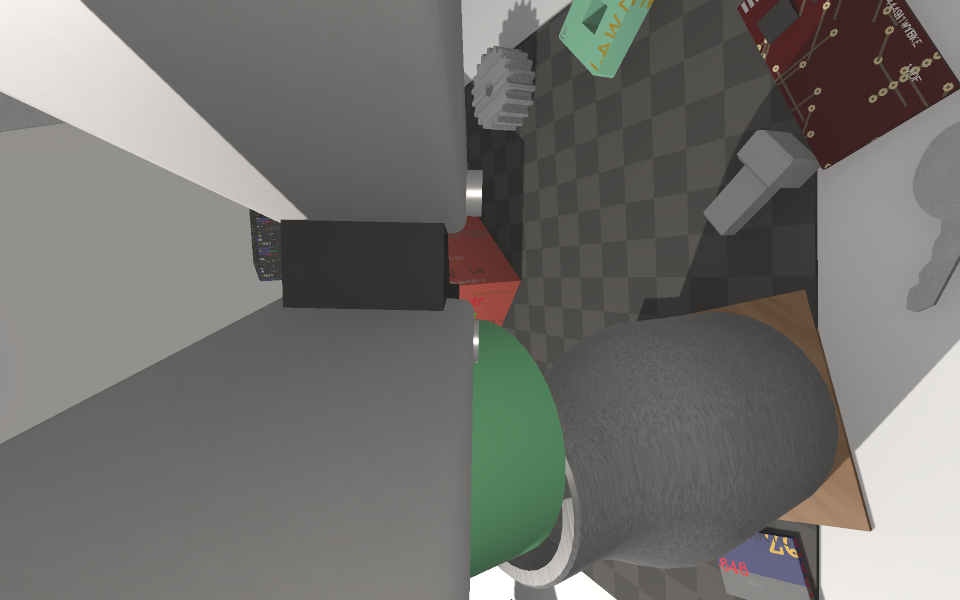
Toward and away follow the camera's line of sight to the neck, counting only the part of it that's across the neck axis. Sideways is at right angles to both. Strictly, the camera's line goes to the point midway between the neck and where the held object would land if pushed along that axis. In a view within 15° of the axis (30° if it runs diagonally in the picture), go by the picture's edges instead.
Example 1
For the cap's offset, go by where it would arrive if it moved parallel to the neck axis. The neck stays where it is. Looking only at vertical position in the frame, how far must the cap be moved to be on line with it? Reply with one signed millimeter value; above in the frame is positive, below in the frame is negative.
-12.8 mm

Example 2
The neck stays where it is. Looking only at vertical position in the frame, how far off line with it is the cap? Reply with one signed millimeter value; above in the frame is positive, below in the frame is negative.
+12.8 mm

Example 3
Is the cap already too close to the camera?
Yes

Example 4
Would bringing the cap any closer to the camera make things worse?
Yes
